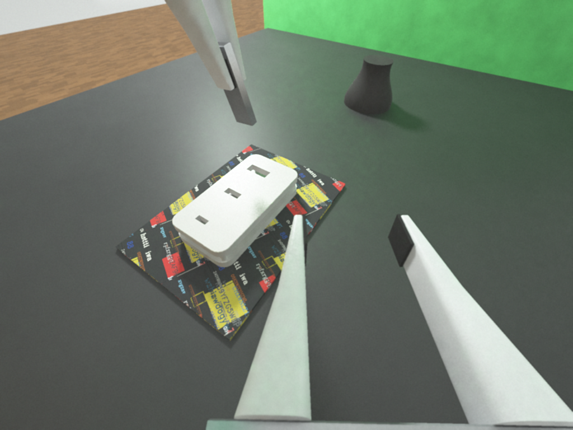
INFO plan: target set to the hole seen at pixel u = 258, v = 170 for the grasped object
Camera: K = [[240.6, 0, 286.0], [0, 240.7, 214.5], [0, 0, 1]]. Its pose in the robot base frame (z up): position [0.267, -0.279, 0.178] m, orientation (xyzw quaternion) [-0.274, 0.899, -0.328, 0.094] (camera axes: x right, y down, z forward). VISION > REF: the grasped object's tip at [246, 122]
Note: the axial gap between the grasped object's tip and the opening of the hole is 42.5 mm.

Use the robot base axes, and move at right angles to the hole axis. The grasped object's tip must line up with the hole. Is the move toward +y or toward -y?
+y
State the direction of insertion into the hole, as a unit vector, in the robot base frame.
[0.00, 0.00, -1.00]
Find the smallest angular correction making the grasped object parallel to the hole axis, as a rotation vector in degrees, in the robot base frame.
[9, -9, 0]
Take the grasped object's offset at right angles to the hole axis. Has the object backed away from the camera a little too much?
Yes
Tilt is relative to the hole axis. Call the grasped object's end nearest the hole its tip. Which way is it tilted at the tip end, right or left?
right
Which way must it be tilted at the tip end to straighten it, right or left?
left
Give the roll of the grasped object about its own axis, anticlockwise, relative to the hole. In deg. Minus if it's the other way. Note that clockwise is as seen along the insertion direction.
-3
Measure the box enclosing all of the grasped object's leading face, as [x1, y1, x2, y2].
[237, 118, 256, 126]
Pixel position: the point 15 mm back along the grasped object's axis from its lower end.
[240, 106]
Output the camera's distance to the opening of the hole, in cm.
23.9 cm
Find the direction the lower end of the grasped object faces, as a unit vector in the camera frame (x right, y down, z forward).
[0.20, 0.60, 0.78]
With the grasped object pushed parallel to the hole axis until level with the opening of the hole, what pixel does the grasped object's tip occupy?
[251, 162]
